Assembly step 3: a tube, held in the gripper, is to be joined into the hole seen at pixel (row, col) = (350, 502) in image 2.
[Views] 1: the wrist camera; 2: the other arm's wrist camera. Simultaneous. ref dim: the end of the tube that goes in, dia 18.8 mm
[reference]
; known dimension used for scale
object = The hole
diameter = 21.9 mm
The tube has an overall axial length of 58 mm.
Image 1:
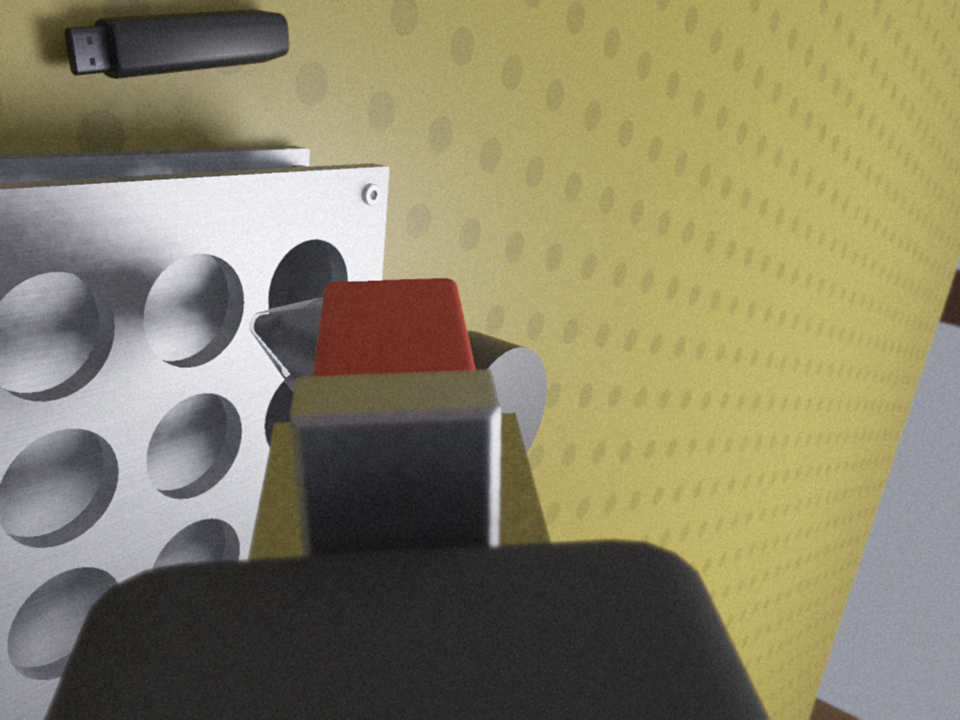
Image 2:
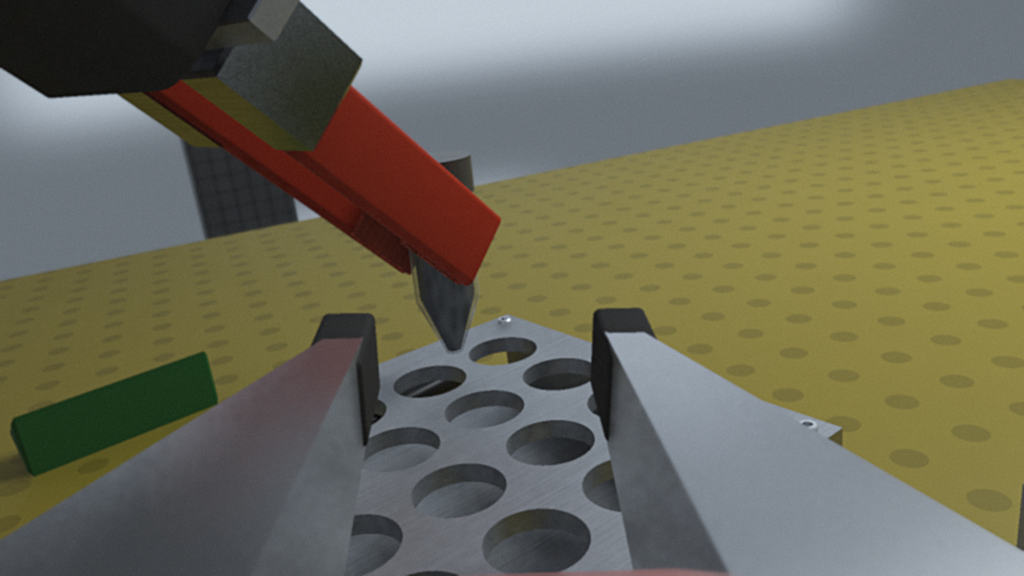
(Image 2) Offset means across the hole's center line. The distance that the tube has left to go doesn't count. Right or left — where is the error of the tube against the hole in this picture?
Left

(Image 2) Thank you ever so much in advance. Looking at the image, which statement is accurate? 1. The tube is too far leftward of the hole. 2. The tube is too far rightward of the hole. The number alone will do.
1

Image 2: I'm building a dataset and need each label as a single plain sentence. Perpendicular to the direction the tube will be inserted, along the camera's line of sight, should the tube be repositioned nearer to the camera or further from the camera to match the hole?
It should be repositioned further from the camera.
